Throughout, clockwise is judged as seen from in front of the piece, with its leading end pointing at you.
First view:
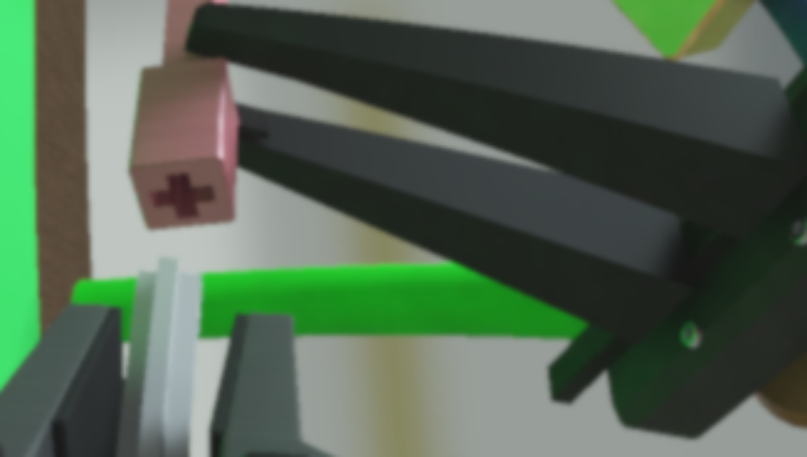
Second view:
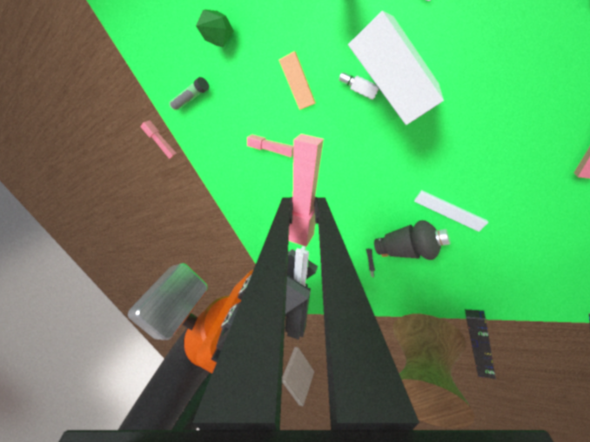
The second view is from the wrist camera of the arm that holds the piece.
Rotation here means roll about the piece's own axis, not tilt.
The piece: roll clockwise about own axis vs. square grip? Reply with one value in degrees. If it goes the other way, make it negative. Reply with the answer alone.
-24
